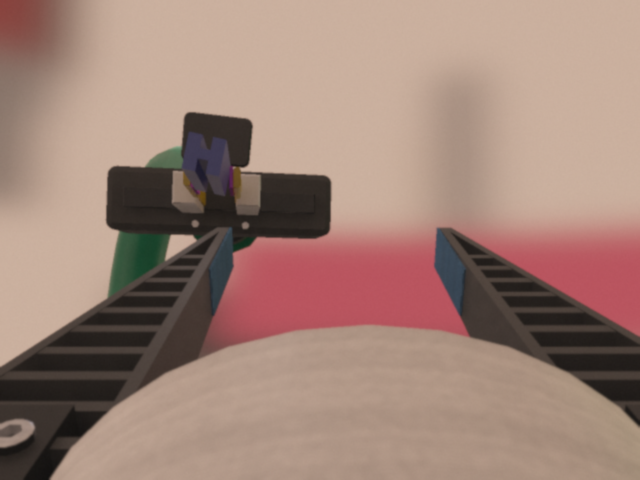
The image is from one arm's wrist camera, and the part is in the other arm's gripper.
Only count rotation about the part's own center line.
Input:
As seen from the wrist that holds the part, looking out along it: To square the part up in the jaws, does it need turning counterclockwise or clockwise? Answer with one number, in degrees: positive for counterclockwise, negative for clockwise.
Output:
-10
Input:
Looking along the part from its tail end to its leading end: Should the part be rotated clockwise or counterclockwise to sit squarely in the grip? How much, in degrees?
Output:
Clockwise, 10°
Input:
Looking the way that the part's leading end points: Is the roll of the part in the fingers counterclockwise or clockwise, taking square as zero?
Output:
Counterclockwise
